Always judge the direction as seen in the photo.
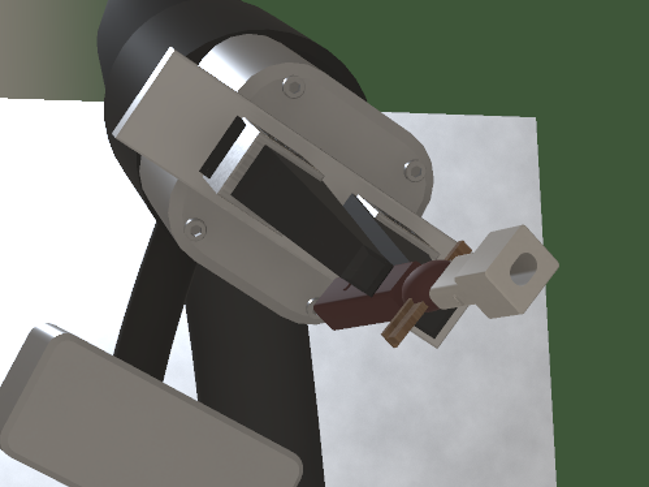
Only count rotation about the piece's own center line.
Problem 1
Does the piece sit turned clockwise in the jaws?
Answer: yes
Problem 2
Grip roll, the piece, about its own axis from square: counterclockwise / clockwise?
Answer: clockwise
